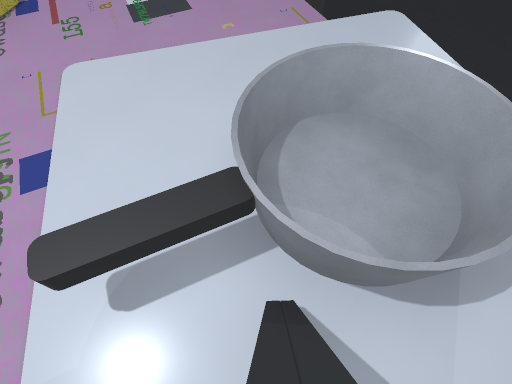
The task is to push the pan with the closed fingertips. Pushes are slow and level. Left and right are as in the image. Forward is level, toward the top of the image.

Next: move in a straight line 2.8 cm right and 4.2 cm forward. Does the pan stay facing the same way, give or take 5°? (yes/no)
yes

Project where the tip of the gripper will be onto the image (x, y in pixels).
(324, 229)

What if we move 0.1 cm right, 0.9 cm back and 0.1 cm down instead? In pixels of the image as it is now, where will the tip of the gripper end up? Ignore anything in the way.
(281, 325)

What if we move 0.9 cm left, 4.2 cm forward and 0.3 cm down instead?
(261, 233)

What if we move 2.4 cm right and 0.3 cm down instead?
(325, 306)
